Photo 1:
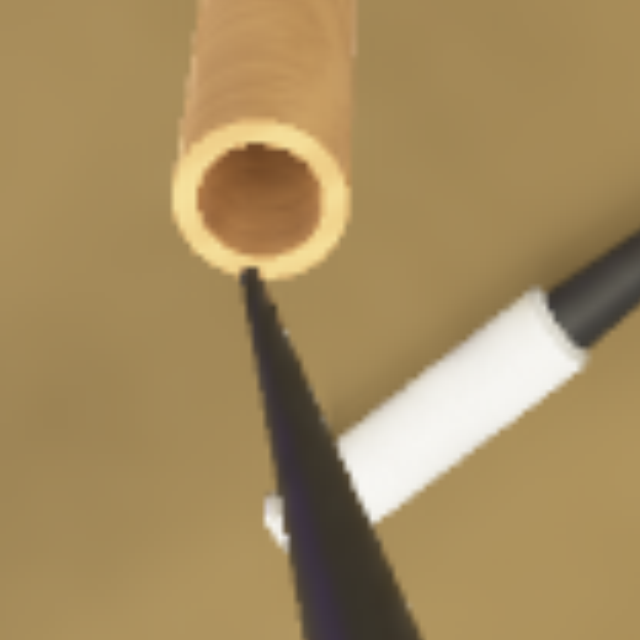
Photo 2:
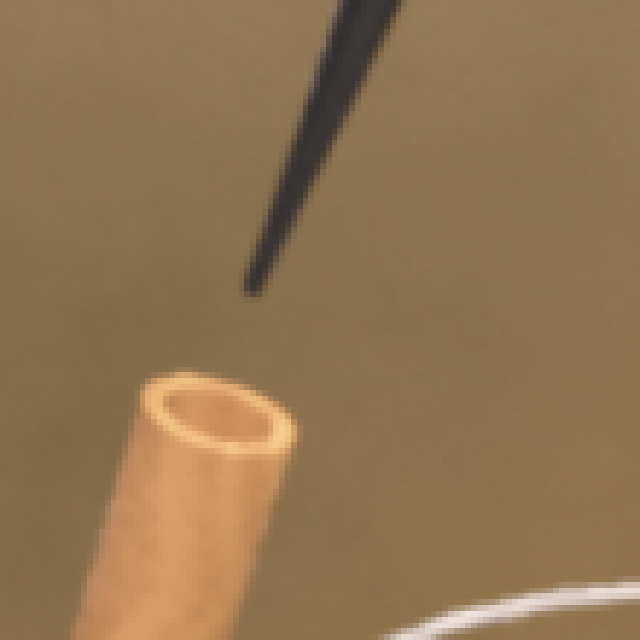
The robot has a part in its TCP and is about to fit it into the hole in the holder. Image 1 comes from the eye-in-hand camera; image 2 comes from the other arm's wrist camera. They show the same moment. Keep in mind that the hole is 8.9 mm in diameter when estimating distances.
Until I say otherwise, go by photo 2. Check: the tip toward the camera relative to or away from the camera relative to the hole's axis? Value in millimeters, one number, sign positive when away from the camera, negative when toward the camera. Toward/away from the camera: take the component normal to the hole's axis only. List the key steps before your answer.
Photo 2: tip at (250, 293), hole at (218, 414)
Photo 1: tip at (250, 275), hole at (260, 201)
Let g be the gap along the axis, d the offset away from photo 2's camera, and s the offset to the right in photo 2
s ≈ -0.4 mm
In photo 2 it looks 9.5 mm out along the axis: 0.9 g + 0.43 d = 9.5
In photo 1 it looks -0.2 mm across the axis (right is positive): 0.82 d + 0.57 s = -0.2
Solving: g = 10.5 mm, d = 0.0 mm
Answer: 0.0

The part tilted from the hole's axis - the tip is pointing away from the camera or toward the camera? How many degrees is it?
toward, 10 degrees
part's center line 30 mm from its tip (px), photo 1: (331, 542)
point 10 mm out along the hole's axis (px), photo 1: (253, 276)
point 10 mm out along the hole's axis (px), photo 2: (253, 300)
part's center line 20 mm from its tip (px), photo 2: (349, 50)
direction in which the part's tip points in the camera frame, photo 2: [-0.35, 0.91, 0.21]
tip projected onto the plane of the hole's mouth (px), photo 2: (214, 413)
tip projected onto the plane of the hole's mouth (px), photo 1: (258, 196)
